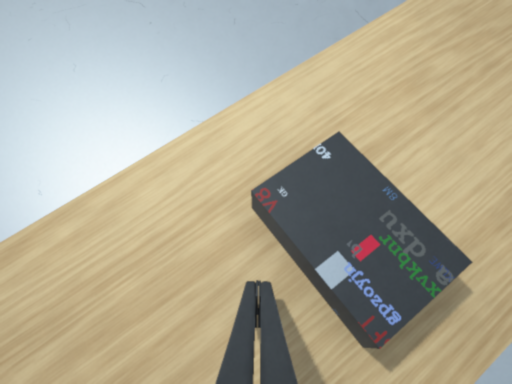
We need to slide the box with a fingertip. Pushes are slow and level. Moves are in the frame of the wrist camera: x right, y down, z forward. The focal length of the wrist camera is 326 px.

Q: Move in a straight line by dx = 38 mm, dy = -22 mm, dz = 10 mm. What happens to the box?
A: It slides along with almost no turn.

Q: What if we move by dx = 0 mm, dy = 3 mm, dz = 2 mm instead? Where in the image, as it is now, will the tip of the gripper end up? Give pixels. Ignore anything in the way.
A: (258, 299)

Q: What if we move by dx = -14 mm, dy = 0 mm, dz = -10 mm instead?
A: (230, 301)

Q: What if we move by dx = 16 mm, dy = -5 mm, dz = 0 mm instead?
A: (287, 285)
